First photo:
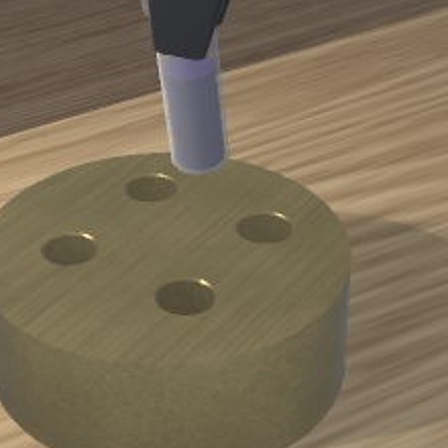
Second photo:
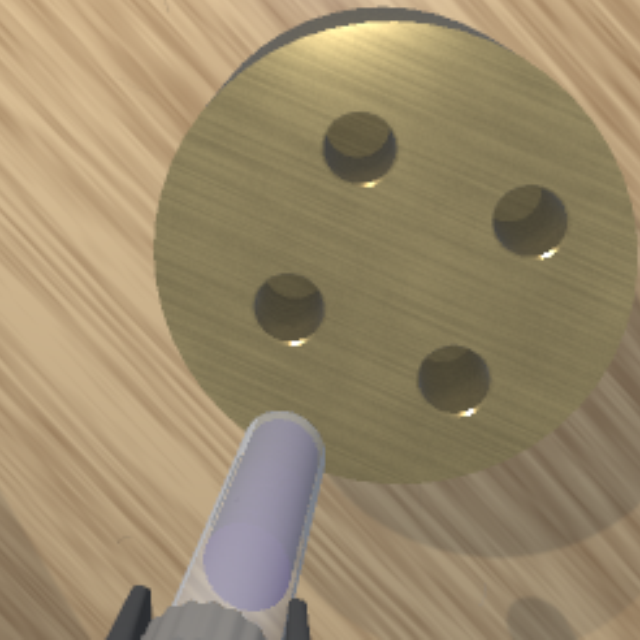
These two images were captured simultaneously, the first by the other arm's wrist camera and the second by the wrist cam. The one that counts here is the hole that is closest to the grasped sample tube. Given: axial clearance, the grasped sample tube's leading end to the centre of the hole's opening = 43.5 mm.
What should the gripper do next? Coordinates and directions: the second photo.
Swing the grasped sample tube's back end 7° right and 3° away from the camera, pivoting on its leading end. Shift the grasped sample tube 2.6 mm left and 4.3 mm toward the camera. Then push it straight in.
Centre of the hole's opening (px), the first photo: (185, 295)
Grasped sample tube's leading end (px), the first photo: (200, 159)
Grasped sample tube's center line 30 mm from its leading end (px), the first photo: (188, 62)
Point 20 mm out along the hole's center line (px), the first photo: (184, 236)
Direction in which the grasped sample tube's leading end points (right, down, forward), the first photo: [0.19, 0.81, 0.56]
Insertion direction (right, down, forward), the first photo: [0.09, 0.87, 0.48]
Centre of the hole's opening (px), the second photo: (288, 309)
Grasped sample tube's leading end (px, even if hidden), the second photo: (284, 448)
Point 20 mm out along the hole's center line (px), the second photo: (282, 354)
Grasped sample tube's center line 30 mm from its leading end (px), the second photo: (244, 572)
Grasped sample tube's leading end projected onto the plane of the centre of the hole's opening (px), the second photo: (297, 328)
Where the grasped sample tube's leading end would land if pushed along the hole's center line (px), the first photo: (203, 293)
